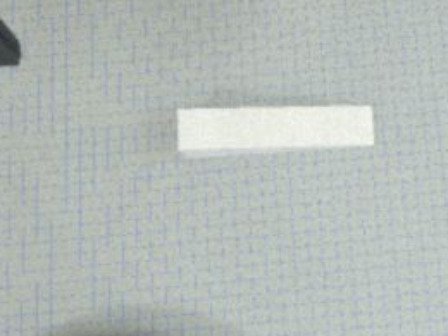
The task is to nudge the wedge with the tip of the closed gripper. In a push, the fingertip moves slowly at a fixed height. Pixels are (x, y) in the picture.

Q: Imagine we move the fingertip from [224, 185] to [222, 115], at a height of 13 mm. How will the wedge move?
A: It slides, and turns clockwise by about 25° (seen from above).
